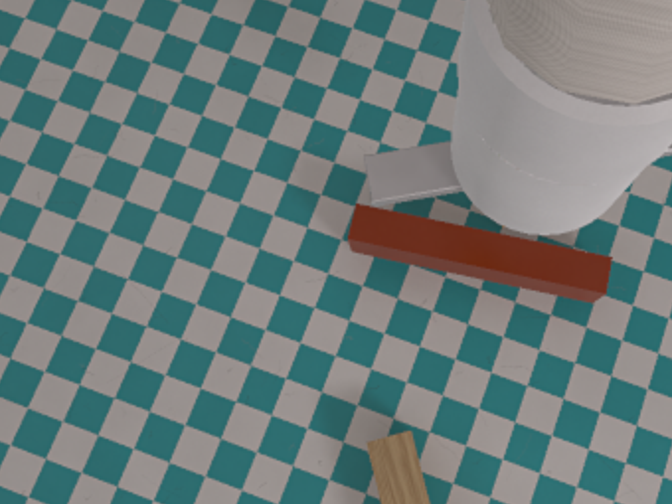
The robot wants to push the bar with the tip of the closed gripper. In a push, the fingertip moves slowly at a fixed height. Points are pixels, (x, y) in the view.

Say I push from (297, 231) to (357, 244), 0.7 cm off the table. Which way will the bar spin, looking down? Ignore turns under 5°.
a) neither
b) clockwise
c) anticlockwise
a
